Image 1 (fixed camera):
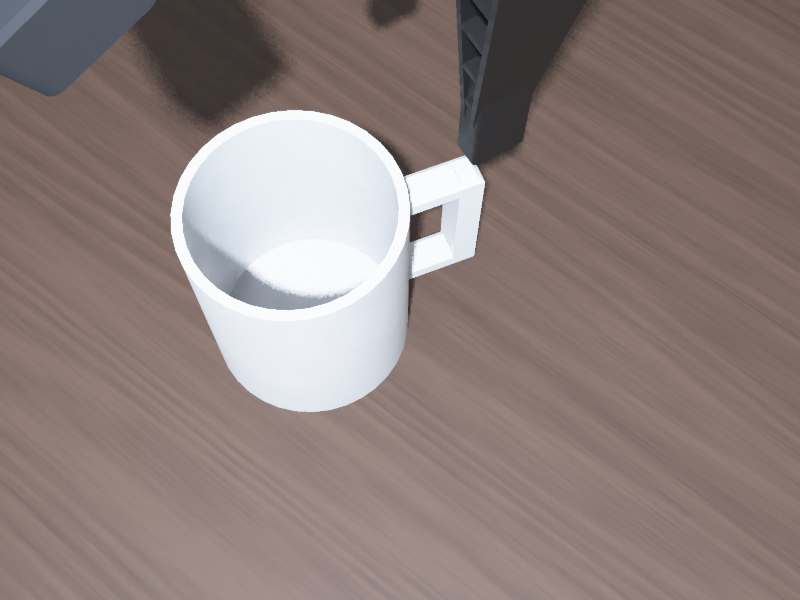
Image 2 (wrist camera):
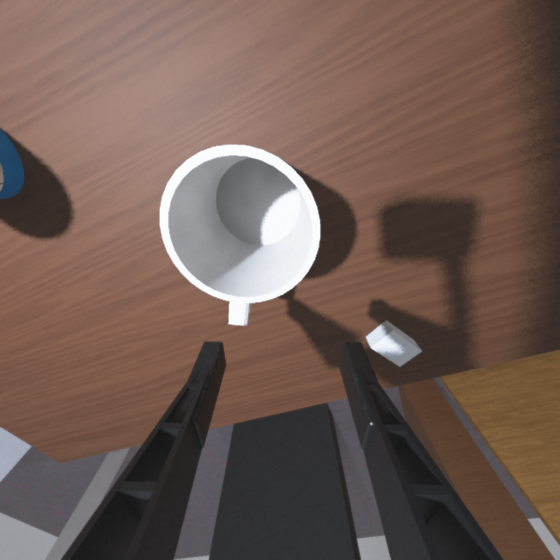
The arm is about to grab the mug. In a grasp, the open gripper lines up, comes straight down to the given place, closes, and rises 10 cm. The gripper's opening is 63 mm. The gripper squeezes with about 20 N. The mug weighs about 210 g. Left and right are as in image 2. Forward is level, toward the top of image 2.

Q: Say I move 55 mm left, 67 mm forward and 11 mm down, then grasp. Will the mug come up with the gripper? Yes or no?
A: No
